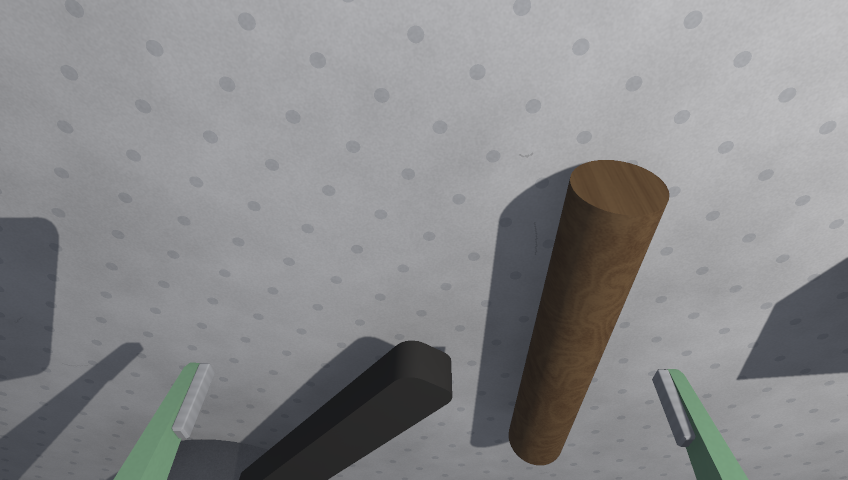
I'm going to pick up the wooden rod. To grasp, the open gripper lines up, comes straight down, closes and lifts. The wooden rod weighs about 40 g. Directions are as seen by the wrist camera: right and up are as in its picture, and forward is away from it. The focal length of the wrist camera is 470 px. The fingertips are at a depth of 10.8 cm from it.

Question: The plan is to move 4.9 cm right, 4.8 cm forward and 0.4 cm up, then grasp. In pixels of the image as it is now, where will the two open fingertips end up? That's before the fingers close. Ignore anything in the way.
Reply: [423, 315] and [729, 318]

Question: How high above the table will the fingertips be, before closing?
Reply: 1.3 cm

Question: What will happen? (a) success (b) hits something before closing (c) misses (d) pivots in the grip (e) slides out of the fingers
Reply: a
